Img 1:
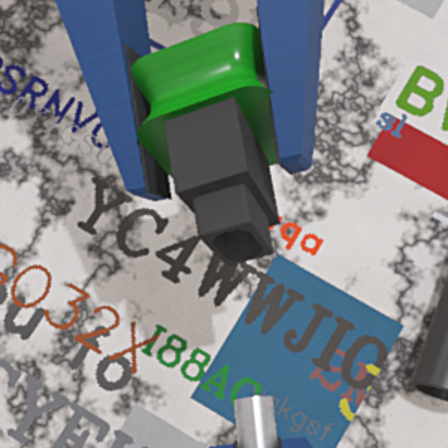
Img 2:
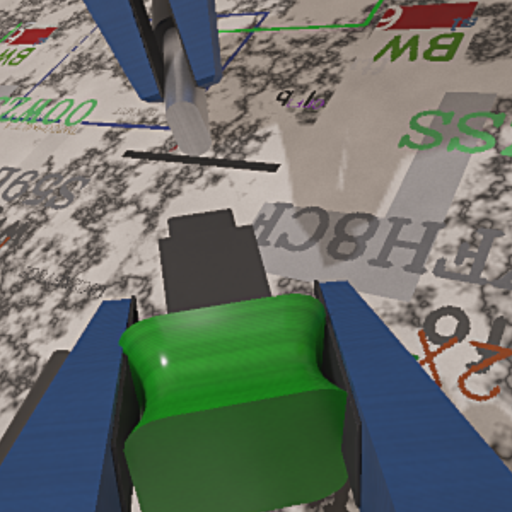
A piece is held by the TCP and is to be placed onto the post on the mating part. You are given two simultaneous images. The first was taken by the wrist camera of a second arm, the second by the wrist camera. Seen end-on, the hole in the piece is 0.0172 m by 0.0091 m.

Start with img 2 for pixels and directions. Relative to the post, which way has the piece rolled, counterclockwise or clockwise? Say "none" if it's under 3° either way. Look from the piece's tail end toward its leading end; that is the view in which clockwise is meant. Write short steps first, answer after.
Across its leading end, its midline runs from (171, 254) to (234, 244)
Matched to the post, that would run from (173, 259) to (232, 238)
So it's rolled about 15° clockwise
Answer: Clockwise
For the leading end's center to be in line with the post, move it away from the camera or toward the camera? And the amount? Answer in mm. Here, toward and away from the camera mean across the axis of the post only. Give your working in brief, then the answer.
Img 2: leading end at (203, 249), post at (188, 129)
Img 1: leading end at (238, 246), post at (253, 400)
Let g be the gap along the axis, d the offset away from img 2's camera, and s the offset to the right in img 2
s ≈ 1.0 mm
In img 2 it looks 23.2 mm out along the axis: 0.57 g + 0.82 d = 23.2
In img 1 it looks 34.9 mm out along the axis: 1.0 g - 0.09 d - 0.03 s = 34.9
Solving: g = 35.3 mm, d = 3.8 mm
Answer: 3.8 mm toward
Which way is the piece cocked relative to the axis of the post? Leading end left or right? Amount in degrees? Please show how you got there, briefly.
Leading end at (203, 249)
30 mm back along its center line: (229, 386)
If it were straight, that would be at (214, 383)
The difference has a component of 15.0 px right
At about 6.28 px/mm, that's 15.0 / 6.28 = 2.4 mm
Its tail end leans asin(2.4 / 30) = 5° that way, so its leading end points left
Answer: 5° left
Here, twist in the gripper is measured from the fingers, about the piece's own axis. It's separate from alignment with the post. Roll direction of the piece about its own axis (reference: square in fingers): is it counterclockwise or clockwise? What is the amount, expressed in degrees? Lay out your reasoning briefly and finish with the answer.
Across its leading end, its midline runs from (171, 254) to (234, 244)
Square in the fingers, that would run from (171, 254) to (234, 244)
So it's rolled about 0°
Answer: 0°
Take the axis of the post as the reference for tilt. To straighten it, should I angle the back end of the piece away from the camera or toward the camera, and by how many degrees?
Toward the camera, 3 degrees
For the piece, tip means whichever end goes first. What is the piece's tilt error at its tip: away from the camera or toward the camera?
The tip is off by 3° toward the camera.
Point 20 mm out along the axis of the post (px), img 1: (244, 308)
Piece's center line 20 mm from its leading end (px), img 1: (225, 168)
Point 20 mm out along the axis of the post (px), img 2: (193, 184)
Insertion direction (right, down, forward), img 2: [-0.09, -0.59, 0.80]
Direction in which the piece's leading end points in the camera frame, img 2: [-0.17, -0.62, 0.76]
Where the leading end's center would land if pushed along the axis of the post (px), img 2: (194, 141)
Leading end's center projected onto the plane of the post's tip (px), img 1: (253, 402)
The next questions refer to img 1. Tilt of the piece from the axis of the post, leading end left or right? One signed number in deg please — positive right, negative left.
4
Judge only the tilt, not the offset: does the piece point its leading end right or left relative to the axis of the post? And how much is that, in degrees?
4° right
